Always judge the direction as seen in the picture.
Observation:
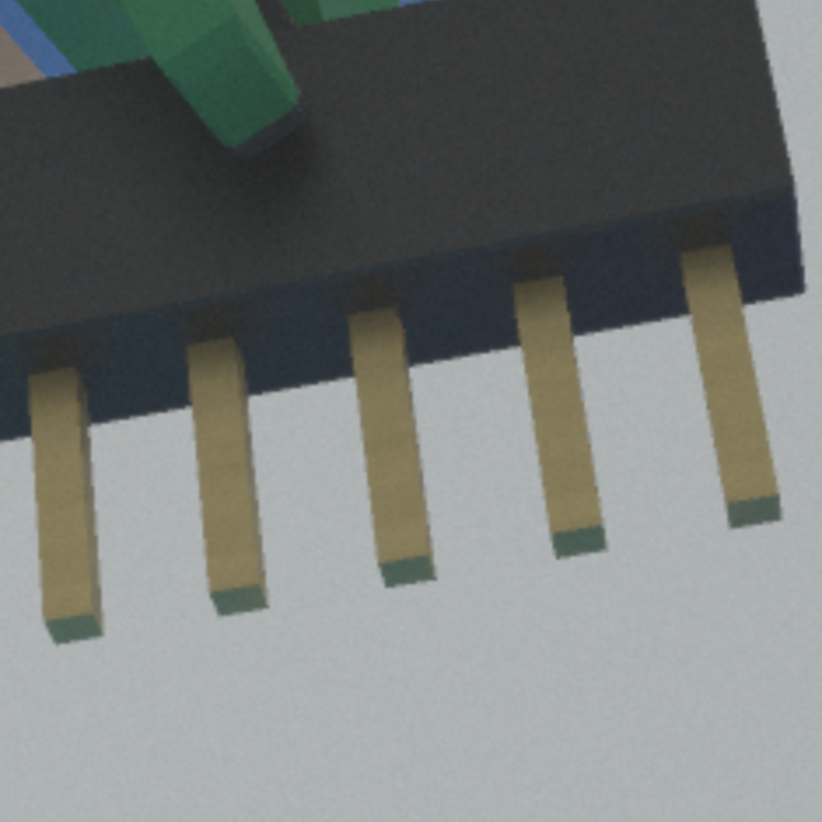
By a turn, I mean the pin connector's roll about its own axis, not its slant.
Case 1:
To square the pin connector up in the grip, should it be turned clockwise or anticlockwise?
anticlockwise
